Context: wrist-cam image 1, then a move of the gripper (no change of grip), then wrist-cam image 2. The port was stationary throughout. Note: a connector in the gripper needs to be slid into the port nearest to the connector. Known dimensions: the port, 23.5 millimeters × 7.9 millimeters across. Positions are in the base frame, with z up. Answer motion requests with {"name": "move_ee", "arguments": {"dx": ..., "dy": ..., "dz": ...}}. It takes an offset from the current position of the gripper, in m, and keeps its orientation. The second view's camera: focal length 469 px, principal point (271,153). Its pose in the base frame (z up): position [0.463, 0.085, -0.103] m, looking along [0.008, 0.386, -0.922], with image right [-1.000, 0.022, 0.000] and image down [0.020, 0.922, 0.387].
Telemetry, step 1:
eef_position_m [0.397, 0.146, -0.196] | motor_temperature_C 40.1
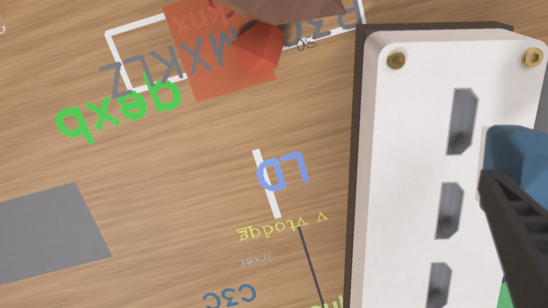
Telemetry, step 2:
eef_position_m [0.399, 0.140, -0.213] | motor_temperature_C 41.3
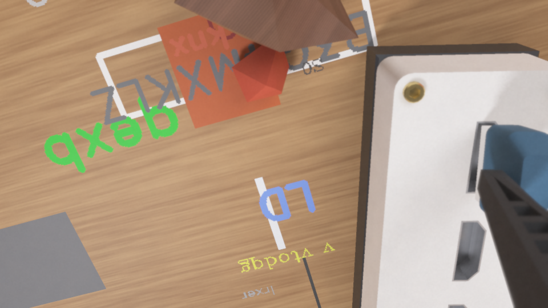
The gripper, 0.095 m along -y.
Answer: {"name": "move_ee", "arguments": {"dx": 0.000, "dy": -0.095, "dz": 0.000}}
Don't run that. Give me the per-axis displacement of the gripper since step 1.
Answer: [0.002, -0.006, -0.017]
